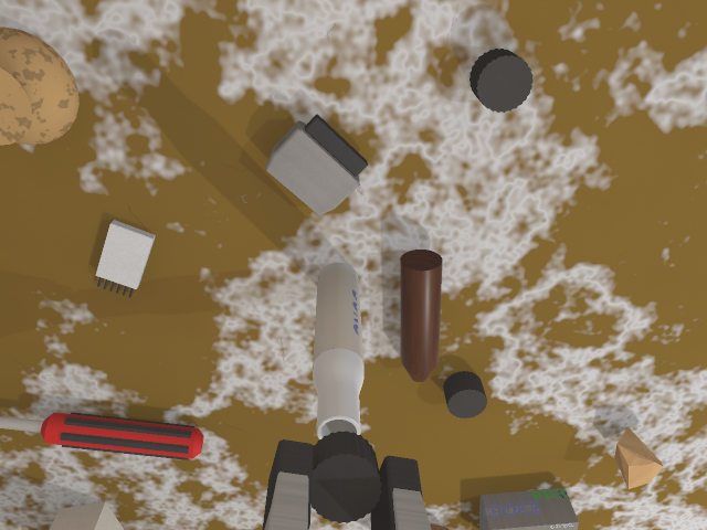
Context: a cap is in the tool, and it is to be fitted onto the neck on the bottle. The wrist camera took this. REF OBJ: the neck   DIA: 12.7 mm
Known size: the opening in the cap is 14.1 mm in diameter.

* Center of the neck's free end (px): [338, 432]
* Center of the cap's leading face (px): [342, 463]
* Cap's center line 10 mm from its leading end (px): [344, 484]
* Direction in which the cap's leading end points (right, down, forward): [-0.07, -0.16, 0.99]
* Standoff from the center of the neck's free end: 14.1 mm
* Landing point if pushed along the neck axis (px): [341, 422]
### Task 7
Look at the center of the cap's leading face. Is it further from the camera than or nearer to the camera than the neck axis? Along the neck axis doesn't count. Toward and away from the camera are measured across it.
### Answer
Nearer
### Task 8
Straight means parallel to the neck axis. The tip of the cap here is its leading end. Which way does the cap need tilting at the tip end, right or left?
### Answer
Right
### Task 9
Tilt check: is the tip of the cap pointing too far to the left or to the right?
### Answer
left
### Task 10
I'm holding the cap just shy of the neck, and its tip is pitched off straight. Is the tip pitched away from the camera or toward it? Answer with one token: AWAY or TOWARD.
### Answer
AWAY
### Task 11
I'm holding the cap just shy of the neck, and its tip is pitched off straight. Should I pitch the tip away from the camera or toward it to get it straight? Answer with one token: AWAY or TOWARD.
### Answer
TOWARD
